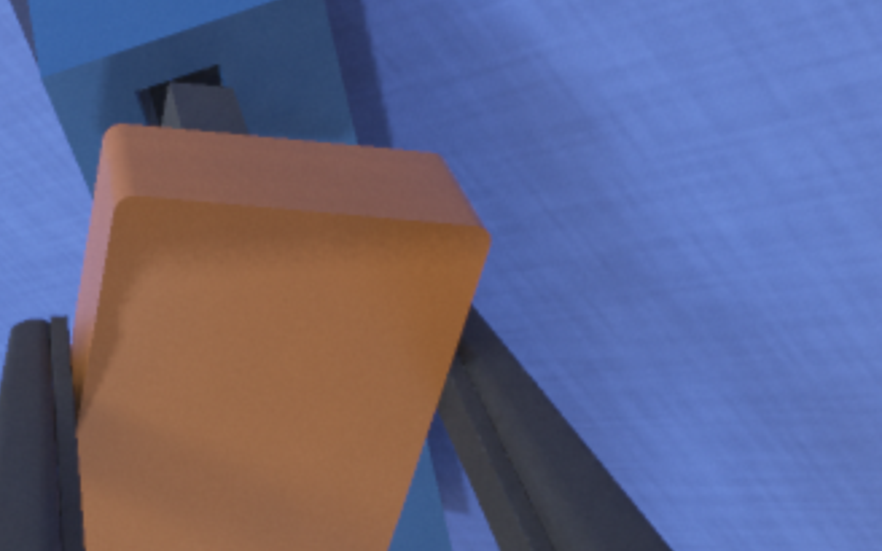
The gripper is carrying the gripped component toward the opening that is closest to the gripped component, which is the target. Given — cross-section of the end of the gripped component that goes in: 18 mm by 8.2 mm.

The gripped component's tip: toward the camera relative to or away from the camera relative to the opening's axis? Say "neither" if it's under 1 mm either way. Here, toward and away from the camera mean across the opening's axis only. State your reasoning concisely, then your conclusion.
Tip at (188,144), opening at (197,136)
Gap along the axis ≈ 3.6 mm
Pushed straight in, it lands at (183,127)
Its miss has a component of 13.0 px toward the camera
Scale that way ≈ 5.69 px/mm
Offset = 13.0 / 5.69 = 2.3 mm
Answer: toward

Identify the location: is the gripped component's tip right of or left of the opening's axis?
left

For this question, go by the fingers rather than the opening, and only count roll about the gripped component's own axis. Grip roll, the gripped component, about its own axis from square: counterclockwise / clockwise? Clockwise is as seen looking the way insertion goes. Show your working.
Across its tip, its midline runs from (159,141) to (217,146)
Square in the fingers, that would run from (158,145) to (218,142)
So it's rolled about 9° clockwise
Answer: clockwise

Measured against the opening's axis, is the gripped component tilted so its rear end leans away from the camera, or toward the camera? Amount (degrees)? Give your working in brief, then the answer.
Tip at (188,144)
50 mm back along its center line: (249,381)
If it were straight, that would be at (274,451)
The difference has a component of 64.8 px toward the camera
At about 6.11 px/mm, that's 64.8 / 6.11 = 10.6 mm
Its rear end leans asin(10.6 / 50) = 12° that way, so its tip points away from the camera
Answer: 12° toward

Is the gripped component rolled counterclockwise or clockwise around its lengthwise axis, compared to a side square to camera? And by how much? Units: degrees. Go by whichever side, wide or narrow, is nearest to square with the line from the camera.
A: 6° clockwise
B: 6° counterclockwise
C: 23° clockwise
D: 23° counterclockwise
C

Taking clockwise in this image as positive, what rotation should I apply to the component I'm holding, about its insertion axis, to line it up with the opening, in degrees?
-26°

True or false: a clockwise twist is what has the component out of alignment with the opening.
True
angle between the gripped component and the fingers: 0°
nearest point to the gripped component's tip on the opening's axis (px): (202,153)
